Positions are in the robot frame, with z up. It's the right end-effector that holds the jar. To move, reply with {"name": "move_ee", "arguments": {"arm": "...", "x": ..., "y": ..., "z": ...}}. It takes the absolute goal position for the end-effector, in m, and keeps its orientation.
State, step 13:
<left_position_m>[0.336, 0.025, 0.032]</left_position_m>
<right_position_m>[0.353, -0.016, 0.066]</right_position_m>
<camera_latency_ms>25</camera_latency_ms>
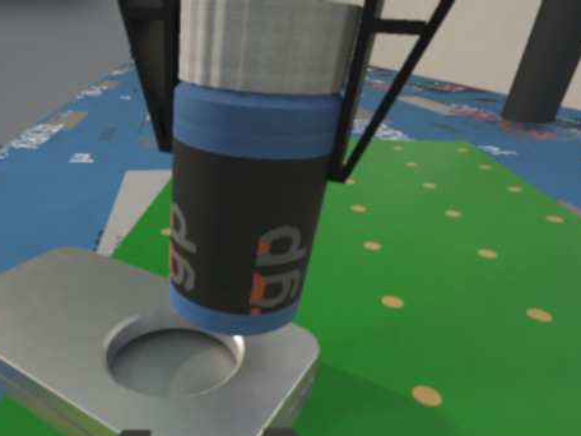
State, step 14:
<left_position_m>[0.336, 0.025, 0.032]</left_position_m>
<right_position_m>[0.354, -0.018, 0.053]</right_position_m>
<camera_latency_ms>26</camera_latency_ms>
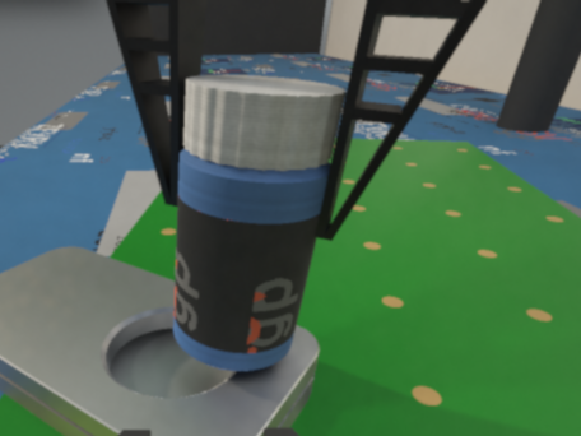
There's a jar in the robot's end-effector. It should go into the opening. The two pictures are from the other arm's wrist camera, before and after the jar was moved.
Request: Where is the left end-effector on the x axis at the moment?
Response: 0.336 m

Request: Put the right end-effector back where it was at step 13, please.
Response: {"name": "move_ee", "arguments": {"arm": "right", "x": 0.353, "y": -0.016, "z": 0.066}}

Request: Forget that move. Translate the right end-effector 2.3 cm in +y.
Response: {"name": "move_ee", "arguments": {"arm": "right", "x": 0.354, "y": 0.005, "z": 0.053}}

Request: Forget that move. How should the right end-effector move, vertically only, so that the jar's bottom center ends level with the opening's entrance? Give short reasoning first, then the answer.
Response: Now at [0.354, -0.018, 0.053]
Move by [0.000, 0.000, -0.003]
x: 0.354 + 0.000 = 0.354
y: -0.018 + 0.000 = -0.018
z: 0.053 - 0.003 = 0.050
Answer: {"name": "move_ee", "arguments": {"arm": "right", "x": 0.354, "y": -0.018, "z": 0.050}}

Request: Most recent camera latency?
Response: 26 ms
